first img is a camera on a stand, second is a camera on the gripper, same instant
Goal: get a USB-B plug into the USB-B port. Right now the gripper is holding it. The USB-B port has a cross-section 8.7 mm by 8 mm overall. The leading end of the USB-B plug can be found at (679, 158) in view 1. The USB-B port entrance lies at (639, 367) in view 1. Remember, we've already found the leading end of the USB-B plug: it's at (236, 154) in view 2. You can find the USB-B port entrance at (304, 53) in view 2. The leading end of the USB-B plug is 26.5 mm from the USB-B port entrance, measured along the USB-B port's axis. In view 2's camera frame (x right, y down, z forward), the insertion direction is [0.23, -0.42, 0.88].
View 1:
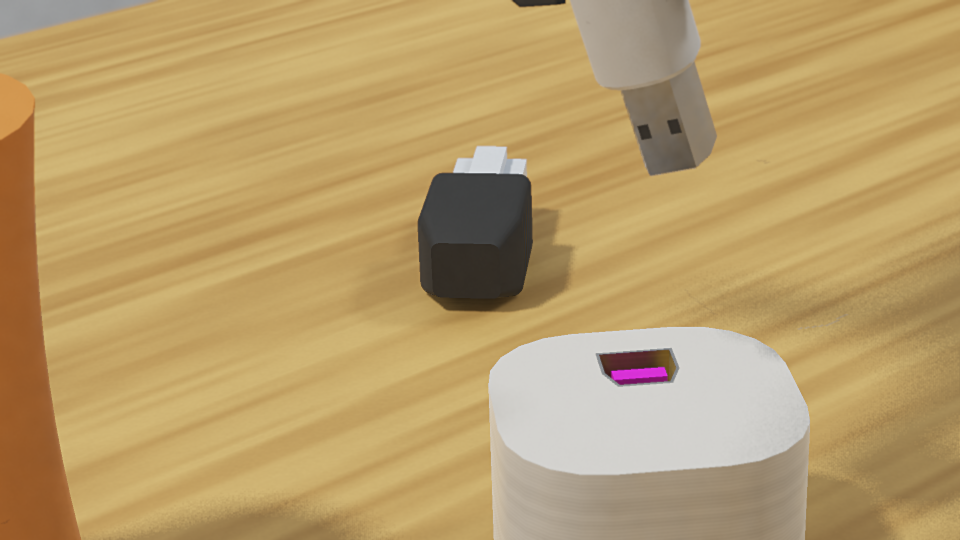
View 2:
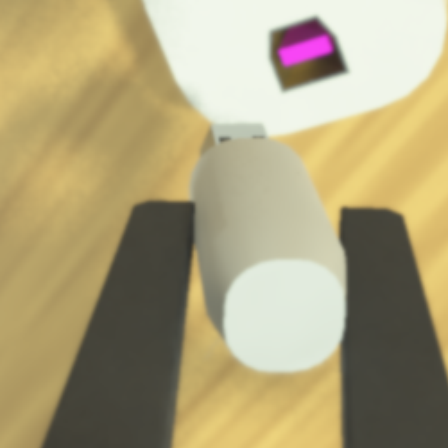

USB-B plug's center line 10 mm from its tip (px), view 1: (654, 81)
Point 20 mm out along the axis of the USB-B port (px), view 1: (639, 215)
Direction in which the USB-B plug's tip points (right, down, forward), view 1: [0.32, 0.85, 0.43]
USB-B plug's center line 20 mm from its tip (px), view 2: (257, 225)
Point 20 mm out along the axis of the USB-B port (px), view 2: (282, 114)
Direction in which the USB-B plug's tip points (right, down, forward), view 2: [-0.04, -0.34, 0.94]
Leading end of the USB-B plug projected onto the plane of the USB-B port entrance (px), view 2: (272, 68)
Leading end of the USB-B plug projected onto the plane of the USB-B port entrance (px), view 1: (676, 362)
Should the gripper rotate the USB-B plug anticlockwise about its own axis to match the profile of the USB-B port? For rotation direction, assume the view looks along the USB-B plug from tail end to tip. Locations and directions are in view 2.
Yes
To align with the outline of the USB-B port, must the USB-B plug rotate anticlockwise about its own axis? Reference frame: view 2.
Yes
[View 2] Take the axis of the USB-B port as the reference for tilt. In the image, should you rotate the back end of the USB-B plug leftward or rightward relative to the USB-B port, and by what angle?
Leftward, 13°
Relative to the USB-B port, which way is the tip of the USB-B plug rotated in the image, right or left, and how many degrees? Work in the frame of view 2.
Left, 13 degrees
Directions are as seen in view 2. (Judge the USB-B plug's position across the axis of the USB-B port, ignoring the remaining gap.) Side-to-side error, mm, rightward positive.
-3.1 mm
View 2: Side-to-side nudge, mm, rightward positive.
3.1 mm
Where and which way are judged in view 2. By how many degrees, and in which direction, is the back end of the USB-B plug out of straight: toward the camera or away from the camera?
11°, toward the camera
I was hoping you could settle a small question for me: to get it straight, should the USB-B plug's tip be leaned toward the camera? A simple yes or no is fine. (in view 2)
Yes
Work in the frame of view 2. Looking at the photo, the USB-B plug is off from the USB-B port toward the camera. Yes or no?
No
